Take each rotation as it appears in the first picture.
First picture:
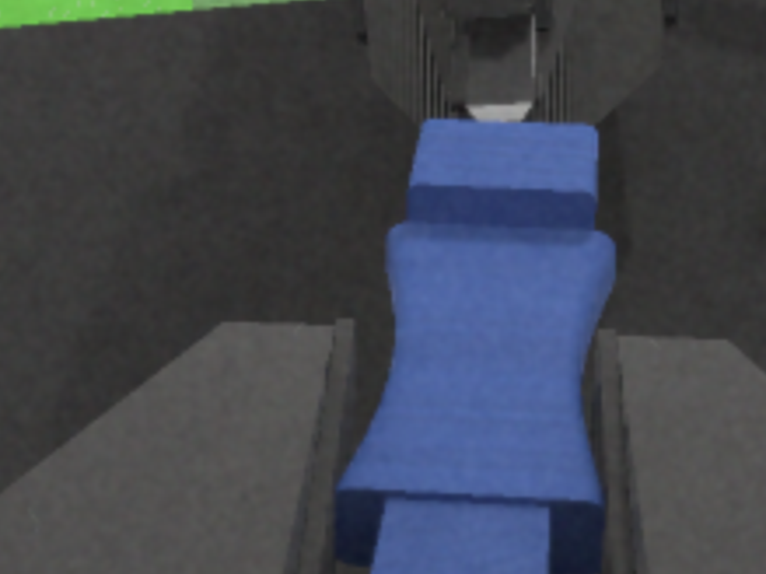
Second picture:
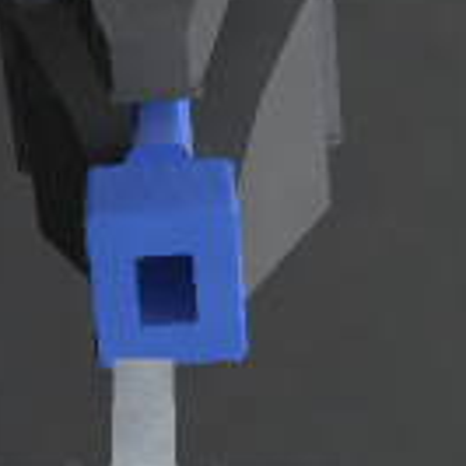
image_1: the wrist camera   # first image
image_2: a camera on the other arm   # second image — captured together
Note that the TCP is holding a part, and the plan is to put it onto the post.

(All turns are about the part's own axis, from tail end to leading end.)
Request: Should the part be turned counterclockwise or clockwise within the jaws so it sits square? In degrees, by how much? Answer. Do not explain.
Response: clockwise, 1°

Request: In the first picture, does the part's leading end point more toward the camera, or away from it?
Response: away
